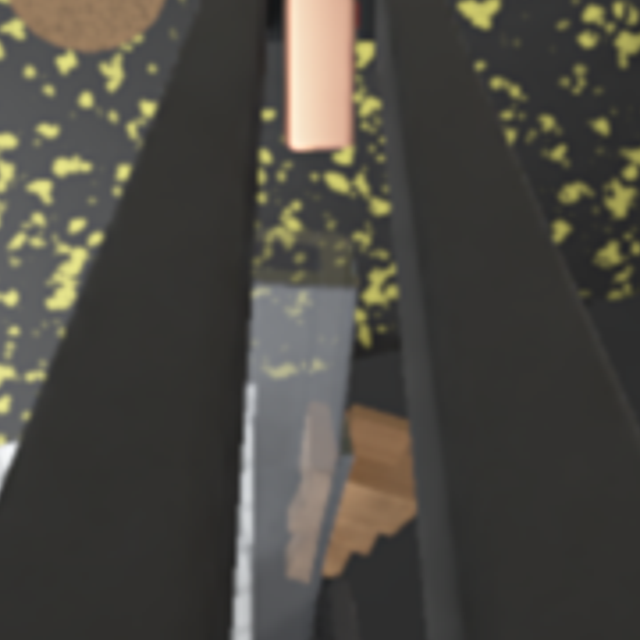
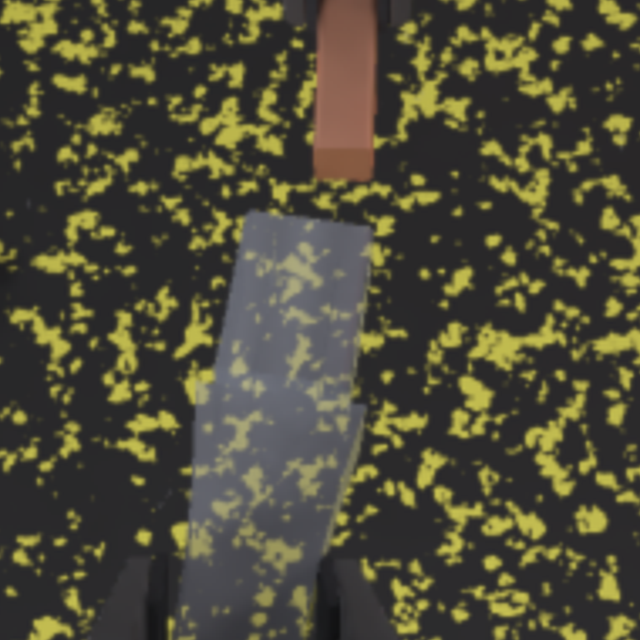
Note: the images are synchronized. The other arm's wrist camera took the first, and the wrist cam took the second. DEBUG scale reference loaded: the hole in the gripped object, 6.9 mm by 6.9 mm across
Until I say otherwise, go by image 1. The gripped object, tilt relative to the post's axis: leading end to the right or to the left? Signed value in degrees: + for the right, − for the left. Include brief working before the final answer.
Leading end at [287, 255]
30 mm back along its center line: [261, 512]
If it were straight, that would be at [289, 477]
The difference has a component of 27.2 px to the left
At about 9.18 px/mm, that's 27.2 / 9.18 = 3.0 mm
Its rear end leans asin(3.0 / 30) = 6° that way, so its leading end points to the right
So: 6
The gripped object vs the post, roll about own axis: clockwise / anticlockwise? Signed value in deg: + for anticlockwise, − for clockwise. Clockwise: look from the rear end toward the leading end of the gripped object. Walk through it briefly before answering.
Across its leading end, its midline runs from [220, 251] to [353, 259]
Matched to the post, that would run from [220, 250] to [354, 261]
So it's rolled about 4° clockwise
So: -4
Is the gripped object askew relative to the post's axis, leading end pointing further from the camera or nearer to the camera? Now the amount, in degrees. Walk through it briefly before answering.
Leading end at [287, 255]
30 mm back along its center line: [261, 512]
If it were straight, that would be at [289, 477]
The difference has a component of 40.0 px nearer to the camera
At about 6.55 px/mm, that's 40.0 / 6.55 = 6.1 mm
Its rear end leans asin(6.1 / 30) = 12° that way, so its leading end points further from the camera
So: 12 degrees further
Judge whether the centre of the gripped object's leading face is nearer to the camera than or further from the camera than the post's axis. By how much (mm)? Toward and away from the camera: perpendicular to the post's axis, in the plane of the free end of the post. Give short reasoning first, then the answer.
Image 1: leading end at [287, 255], post at [320, 130]
Image 2: leading end at [307, 260], post at [343, 164]
Let g be the gap along the axis, d the offset away from image 1's camera, and s the offset to the right in image 1
s ≈ -3.4 mm
In image 1 it looks 12.7 mm out along the axis: 0.85 g - 0.52 d - 0.01 s = 12.7
In image 2 it looks 9.8 mm out along the axis: 0.85 g + 0.52 d - 0.01 s = 9.8
Solving: g = 13.2 mm, d = -2.8 mm
So: 2.8 mm nearer
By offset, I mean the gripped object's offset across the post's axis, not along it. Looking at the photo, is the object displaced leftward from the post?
Yes
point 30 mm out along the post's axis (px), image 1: [320, 367]
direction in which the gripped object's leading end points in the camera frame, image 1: [0.10, -0.95, -0.30]
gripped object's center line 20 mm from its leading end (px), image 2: [280, 413]
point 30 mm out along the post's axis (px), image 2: [333, 417]
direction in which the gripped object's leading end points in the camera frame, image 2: [0.15, -0.90, 0.40]
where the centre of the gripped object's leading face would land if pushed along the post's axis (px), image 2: [312, 150]
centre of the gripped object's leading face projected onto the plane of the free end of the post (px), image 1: [286, 146]
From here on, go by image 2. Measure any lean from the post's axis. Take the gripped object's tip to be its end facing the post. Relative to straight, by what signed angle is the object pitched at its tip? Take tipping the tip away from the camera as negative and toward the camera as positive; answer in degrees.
-12°
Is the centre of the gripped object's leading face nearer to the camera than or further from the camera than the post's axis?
nearer
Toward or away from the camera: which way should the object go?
Away from the camera
